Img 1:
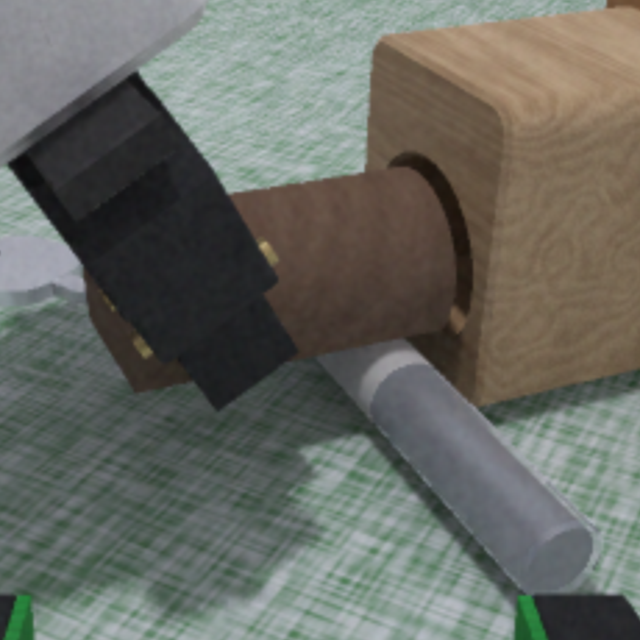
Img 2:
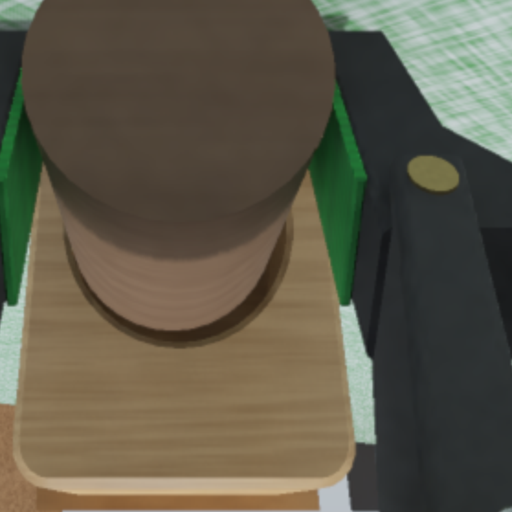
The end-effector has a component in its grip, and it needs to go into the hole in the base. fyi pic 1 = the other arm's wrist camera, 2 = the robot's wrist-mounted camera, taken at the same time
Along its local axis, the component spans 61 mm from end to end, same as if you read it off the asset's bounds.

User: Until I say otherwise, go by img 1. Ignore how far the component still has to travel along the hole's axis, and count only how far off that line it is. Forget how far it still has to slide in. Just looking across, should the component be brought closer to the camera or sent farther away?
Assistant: farther away
